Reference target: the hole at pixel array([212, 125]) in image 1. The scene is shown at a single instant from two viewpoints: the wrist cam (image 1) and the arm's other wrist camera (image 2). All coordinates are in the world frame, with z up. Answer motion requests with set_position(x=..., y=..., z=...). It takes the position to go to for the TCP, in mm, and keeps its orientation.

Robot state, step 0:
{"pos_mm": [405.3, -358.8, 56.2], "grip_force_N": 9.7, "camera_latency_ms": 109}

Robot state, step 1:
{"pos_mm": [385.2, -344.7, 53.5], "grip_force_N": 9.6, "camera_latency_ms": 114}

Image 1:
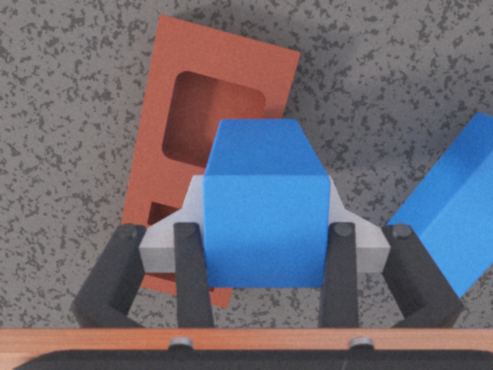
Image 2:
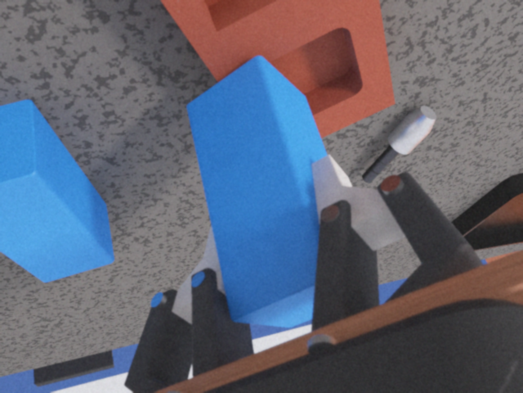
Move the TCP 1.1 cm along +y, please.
set_position(x=385.2, y=-333.7, z=53.5)
